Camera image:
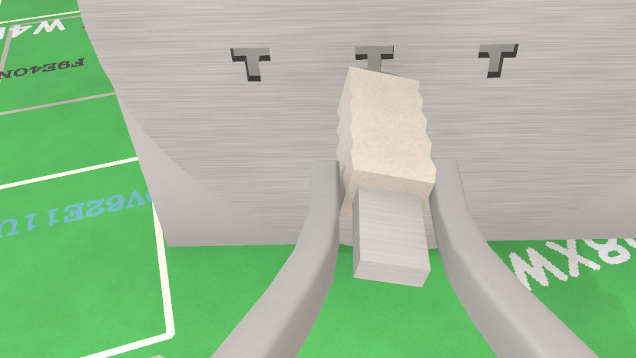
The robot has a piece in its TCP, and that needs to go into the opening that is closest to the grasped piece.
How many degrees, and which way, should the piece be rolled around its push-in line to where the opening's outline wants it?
14° counterclockwise.
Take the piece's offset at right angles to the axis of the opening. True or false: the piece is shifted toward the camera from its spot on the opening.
False
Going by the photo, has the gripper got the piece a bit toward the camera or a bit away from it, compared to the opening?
A bit away from the camera, 3 mm.
